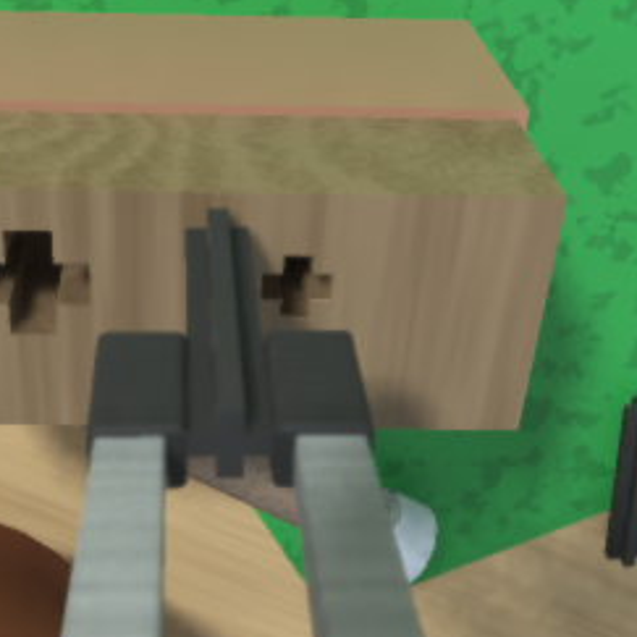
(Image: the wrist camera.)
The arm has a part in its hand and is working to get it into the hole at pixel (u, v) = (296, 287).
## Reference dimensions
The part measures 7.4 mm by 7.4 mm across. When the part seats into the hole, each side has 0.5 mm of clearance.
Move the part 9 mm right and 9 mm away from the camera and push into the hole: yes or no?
Yes. It's already straight, so go ahead.
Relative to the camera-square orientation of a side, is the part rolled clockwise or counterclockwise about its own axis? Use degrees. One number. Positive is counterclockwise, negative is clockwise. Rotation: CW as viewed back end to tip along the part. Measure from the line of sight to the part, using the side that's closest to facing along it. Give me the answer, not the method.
-4
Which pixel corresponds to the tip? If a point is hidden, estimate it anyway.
(216, 236)
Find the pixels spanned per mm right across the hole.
8.3
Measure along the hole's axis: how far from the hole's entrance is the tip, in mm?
1 mm
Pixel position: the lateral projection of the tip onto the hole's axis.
(297, 293)
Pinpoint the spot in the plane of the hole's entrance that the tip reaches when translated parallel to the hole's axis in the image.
(216, 230)
